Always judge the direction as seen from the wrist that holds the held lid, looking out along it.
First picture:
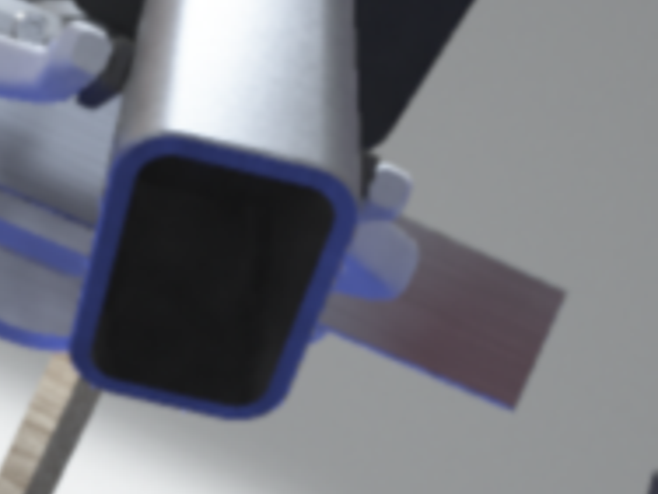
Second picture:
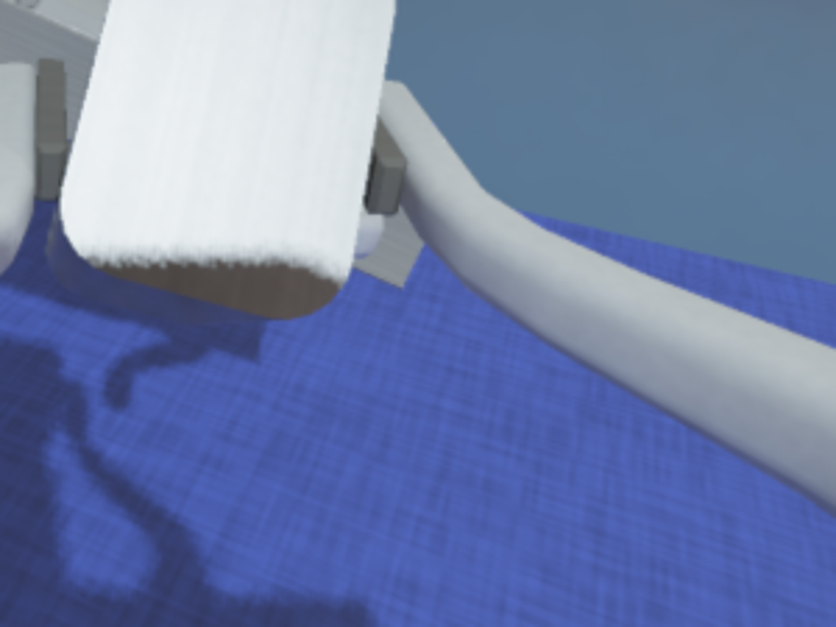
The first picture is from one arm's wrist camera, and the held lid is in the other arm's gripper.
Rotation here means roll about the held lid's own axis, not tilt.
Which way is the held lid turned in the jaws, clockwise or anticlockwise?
Clockwise
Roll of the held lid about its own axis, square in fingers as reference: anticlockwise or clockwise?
Clockwise
